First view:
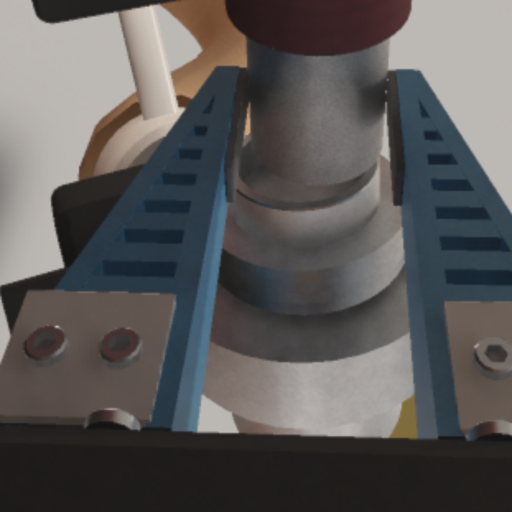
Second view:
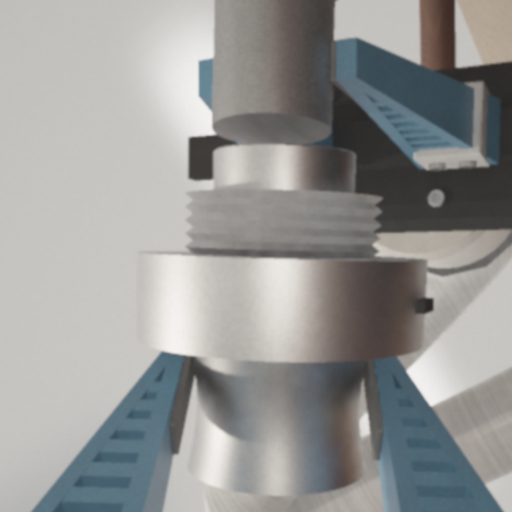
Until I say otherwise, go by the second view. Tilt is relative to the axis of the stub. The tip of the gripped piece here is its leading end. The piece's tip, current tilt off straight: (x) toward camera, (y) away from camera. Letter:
x

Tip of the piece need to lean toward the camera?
No

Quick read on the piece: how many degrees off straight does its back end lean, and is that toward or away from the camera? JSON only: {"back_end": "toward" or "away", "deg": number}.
{"back_end": "away", "deg": 7.0}

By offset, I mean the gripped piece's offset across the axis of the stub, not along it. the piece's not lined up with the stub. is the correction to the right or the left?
to the left
